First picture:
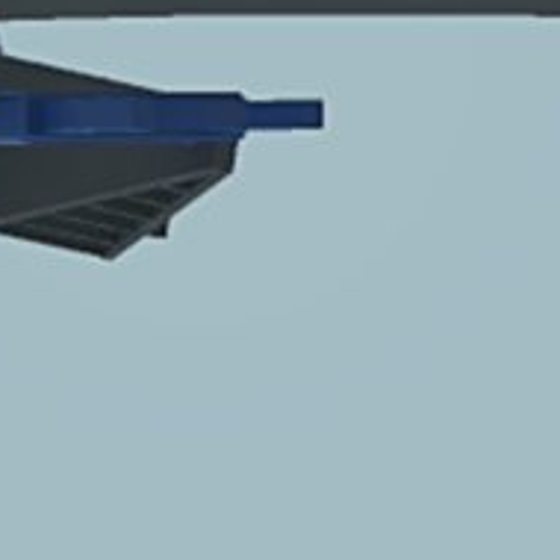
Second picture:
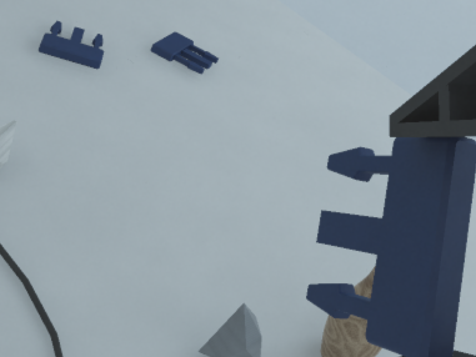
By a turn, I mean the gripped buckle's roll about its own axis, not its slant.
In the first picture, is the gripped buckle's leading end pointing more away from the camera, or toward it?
toward
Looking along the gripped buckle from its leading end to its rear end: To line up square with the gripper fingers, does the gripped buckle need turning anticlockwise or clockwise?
clockwise
